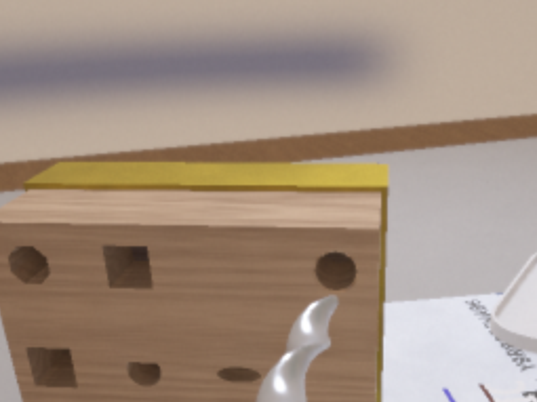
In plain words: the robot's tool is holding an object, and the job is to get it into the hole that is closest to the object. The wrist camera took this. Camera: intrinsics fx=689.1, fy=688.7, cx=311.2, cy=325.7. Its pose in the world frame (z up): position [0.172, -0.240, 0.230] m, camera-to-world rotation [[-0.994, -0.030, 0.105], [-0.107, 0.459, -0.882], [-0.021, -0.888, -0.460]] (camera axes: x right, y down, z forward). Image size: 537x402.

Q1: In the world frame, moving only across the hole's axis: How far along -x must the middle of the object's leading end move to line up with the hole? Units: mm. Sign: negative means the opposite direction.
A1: 0.2
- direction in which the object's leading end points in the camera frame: [0.22, -0.45, 0.86]
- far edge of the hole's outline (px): (331, 290)
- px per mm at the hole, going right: 3.0

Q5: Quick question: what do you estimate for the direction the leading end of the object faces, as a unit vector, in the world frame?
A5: [-0.11, -0.99, 0.00]

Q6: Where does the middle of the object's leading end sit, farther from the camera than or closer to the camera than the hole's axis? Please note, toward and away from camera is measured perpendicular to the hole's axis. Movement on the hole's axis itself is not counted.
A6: closer

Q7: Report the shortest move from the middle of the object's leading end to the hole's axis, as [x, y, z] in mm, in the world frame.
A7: [-0.2, 0.0, -5.4]

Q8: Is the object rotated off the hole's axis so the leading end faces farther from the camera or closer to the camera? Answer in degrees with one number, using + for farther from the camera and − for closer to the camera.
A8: -1

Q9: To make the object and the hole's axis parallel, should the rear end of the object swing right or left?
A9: right

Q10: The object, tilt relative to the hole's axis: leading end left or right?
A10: right

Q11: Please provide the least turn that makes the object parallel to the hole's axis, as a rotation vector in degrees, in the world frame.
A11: [0, 0, 7]

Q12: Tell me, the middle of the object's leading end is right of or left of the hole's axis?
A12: left

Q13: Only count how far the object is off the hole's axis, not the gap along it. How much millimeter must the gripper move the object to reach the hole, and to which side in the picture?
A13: 1.2 mm to the right

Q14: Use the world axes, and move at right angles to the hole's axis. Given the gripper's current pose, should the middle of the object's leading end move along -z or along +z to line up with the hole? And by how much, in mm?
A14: -z, 5.4 mm
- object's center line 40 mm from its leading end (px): (288, 384)
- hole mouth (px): (335, 272)
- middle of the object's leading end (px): (324, 309)
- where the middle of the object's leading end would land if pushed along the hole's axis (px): (335, 257)
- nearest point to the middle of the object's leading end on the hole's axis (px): (325, 326)
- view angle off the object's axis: 29°
